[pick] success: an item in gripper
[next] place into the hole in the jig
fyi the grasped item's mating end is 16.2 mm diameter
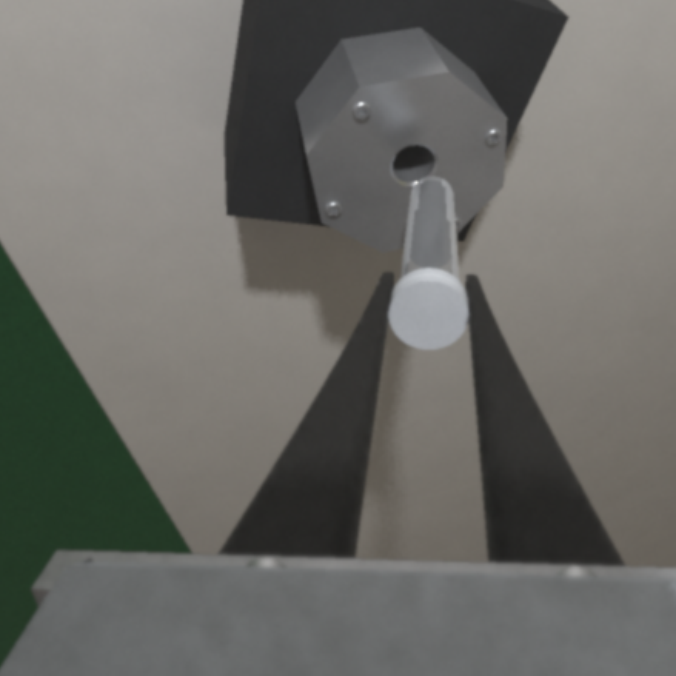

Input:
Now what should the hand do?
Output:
Swing the item's tail end 8.1° right and 22.2° away from the camera, pivoting on its leading end. Shift the item 1.6 mm left. Then slide it straight in.
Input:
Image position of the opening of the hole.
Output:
[414, 165]
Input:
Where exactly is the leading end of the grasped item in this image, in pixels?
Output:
[432, 196]
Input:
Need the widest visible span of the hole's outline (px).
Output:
44 px
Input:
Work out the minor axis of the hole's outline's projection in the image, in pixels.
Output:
36 px
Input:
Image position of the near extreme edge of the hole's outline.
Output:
[406, 148]
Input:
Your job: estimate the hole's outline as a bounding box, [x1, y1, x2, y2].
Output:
[393, 146, 435, 184]
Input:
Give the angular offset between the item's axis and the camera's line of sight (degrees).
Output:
18.6°
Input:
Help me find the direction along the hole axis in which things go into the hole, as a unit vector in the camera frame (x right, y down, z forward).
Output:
[-0.26, -0.67, 0.69]
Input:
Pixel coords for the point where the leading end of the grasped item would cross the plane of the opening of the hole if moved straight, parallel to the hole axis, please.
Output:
[418, 165]
